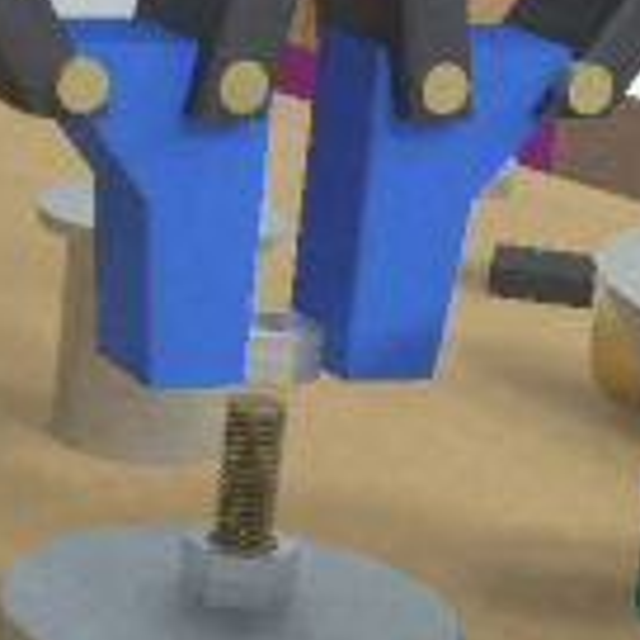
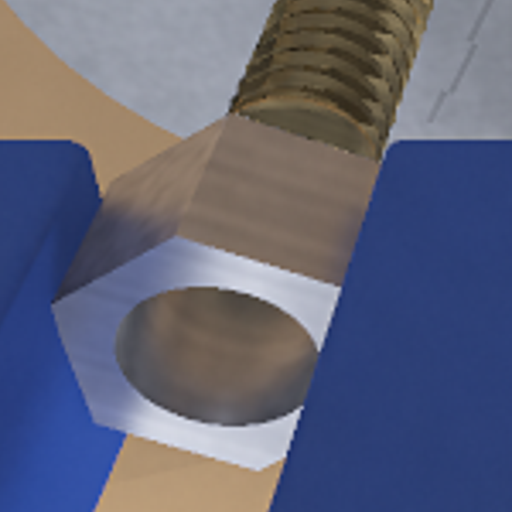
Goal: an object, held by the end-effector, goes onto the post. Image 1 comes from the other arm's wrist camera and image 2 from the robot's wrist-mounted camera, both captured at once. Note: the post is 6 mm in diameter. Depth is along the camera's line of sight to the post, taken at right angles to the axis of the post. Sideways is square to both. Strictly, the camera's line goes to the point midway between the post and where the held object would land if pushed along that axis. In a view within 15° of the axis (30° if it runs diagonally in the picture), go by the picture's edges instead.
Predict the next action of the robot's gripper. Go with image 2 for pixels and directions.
It's lined up and straight, so guide it straight on.
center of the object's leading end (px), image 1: [259, 374]
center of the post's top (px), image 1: [256, 401]
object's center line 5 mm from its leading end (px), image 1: [265, 322]
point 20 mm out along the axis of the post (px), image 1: [279, 189]
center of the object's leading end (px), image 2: [270, 224]
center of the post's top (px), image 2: [294, 162]
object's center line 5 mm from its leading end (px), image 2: [219, 355]
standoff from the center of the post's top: 2.6 mm
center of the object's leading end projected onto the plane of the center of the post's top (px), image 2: [293, 163]
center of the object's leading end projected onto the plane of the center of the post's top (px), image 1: [256, 401]
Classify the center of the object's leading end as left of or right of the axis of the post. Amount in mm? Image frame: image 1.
0.0 mm
